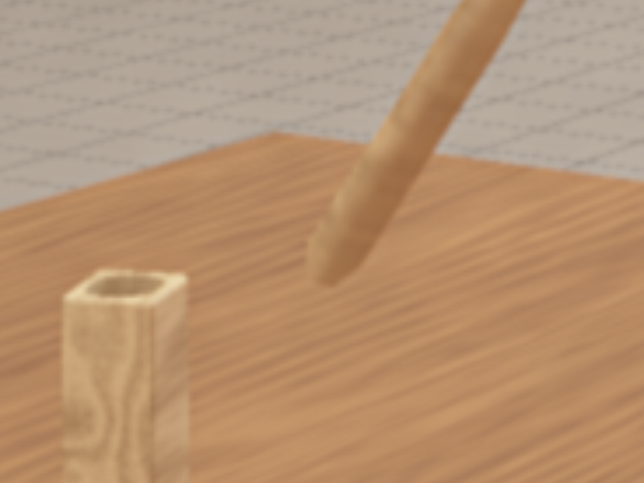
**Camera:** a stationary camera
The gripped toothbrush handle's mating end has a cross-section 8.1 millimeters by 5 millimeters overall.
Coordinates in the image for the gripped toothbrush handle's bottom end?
[320, 278]
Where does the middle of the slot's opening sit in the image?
[125, 286]
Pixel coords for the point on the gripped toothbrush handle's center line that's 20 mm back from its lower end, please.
[402, 147]
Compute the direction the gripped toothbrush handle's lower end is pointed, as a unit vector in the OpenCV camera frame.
[-0.53, 0.81, 0.25]
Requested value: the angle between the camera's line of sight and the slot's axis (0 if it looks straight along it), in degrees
76°
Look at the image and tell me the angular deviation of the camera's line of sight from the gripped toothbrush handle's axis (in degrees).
69°
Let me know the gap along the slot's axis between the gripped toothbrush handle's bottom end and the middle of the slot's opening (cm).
0.40 cm
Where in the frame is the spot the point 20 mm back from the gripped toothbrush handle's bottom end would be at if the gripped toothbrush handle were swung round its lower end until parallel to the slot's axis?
[319, 118]
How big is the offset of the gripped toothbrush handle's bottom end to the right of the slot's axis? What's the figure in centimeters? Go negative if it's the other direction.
2.41
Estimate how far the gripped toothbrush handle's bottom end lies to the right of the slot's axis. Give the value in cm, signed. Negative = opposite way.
2.41
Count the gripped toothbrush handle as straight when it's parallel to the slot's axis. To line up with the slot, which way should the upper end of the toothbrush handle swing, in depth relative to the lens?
Away from the lens
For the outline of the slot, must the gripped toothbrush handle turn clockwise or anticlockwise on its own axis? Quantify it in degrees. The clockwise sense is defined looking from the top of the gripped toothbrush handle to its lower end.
Anticlockwise, 37°
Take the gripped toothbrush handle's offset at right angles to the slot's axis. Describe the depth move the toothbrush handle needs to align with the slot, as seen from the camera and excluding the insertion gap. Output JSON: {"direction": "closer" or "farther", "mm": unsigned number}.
{"direction": "farther", "mm": 13.9}
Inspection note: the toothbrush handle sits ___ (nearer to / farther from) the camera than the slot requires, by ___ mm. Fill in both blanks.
Nearer to, 13.9 mm
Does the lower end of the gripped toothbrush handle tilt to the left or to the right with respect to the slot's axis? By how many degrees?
Left, 30°
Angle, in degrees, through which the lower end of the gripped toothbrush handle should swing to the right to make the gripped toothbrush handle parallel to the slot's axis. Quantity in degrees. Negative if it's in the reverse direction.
30
